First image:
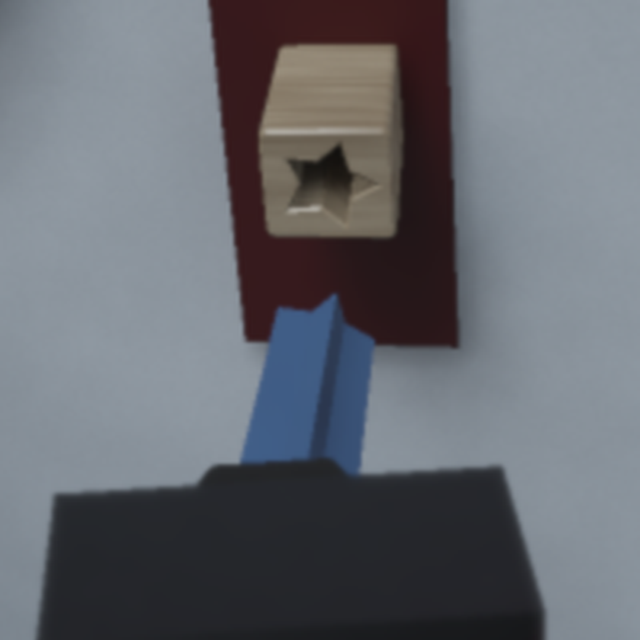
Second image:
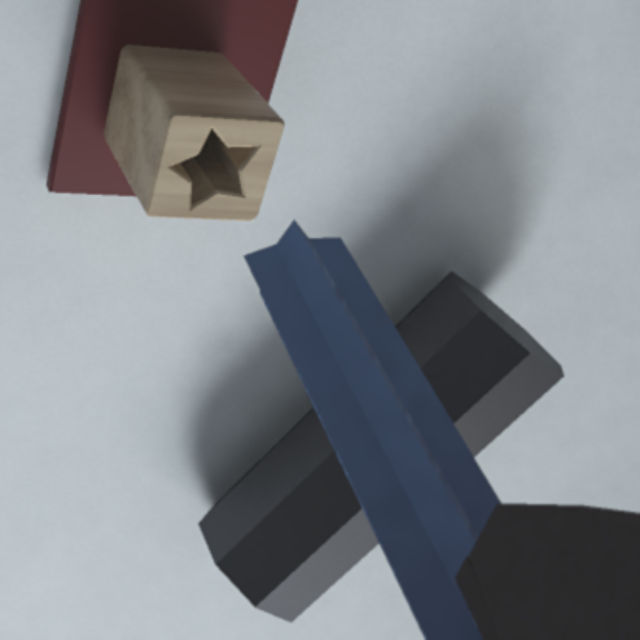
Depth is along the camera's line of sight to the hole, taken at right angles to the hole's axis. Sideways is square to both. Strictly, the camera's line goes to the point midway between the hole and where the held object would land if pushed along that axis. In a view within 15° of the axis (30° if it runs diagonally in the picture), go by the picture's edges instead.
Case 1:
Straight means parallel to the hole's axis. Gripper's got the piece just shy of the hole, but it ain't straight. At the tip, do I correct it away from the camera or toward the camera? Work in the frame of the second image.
Away

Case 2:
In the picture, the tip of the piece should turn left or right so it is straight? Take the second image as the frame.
left

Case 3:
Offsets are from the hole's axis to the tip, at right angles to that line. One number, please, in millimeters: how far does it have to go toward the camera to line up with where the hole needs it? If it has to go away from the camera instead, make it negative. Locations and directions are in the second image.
-3 mm

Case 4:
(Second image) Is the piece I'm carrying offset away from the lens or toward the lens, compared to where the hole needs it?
It's offset toward the lens.
